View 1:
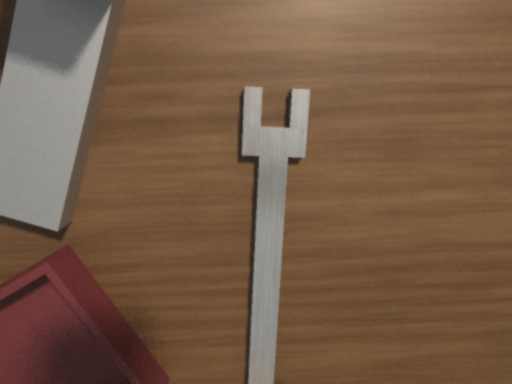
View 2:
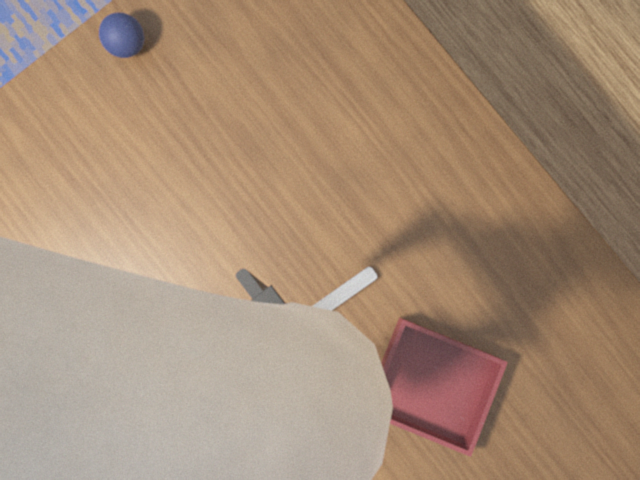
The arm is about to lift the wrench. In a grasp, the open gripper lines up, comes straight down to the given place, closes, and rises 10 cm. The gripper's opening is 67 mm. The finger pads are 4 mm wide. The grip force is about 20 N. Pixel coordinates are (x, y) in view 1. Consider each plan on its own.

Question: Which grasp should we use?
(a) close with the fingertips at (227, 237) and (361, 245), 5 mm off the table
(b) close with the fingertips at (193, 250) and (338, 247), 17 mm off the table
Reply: (a)
